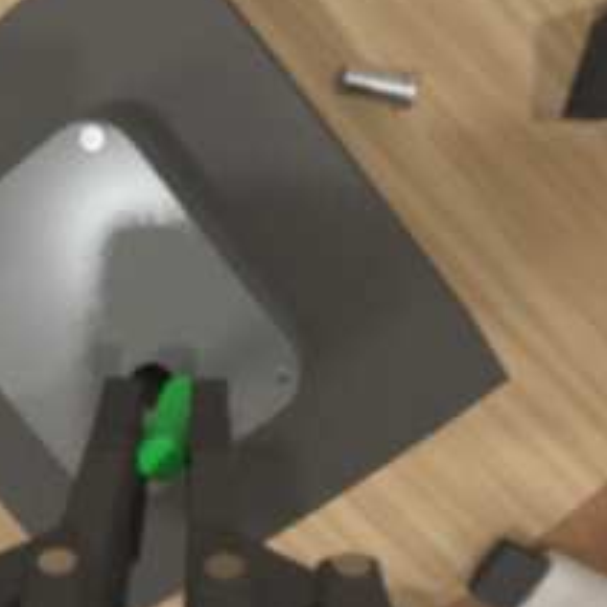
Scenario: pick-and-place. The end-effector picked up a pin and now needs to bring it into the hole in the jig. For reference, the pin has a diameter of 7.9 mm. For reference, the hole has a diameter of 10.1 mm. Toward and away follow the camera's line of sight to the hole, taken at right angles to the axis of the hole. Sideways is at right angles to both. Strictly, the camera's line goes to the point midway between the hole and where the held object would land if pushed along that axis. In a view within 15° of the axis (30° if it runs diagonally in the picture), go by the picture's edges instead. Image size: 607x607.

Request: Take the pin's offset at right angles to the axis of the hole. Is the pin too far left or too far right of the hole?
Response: right

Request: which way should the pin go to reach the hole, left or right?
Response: left

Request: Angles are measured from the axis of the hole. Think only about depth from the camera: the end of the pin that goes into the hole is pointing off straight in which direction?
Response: Away from the camera
